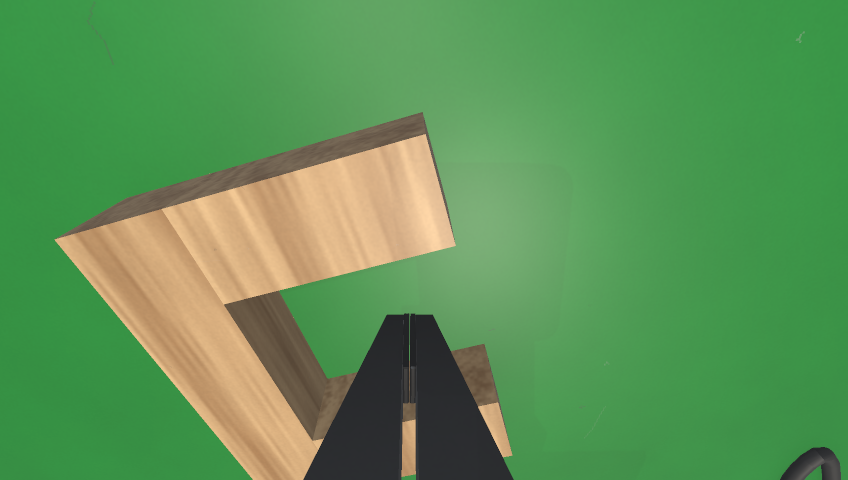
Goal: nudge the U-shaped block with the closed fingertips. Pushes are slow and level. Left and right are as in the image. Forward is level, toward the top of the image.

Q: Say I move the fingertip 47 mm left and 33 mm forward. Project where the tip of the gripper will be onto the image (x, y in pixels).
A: [183, 211]

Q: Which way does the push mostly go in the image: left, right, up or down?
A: left

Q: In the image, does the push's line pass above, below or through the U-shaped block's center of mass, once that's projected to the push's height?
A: Above it

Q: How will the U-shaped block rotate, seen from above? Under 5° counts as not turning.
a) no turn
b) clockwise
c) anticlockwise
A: c

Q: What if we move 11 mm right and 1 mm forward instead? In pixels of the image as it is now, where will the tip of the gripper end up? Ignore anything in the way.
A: [453, 327]
